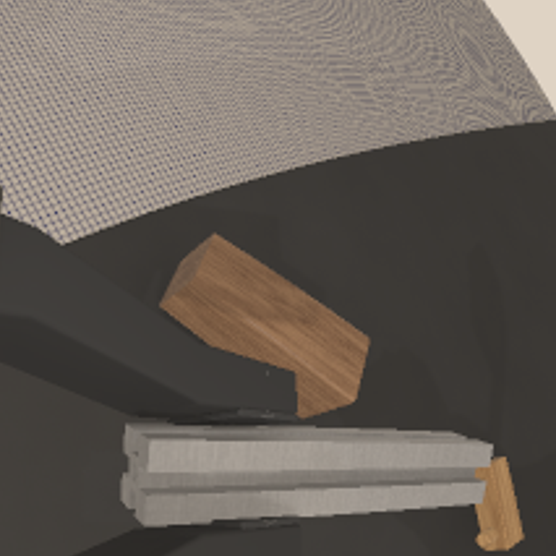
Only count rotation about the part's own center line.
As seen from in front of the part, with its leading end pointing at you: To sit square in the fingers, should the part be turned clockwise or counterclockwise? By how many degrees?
Clockwise, 17 degrees

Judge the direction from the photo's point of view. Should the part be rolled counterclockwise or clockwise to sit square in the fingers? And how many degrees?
Counterclockwise, 17 degrees

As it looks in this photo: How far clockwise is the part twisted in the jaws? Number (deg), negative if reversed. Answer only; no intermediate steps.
17

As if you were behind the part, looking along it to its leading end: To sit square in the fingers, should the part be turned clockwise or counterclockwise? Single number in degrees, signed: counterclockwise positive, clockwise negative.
17
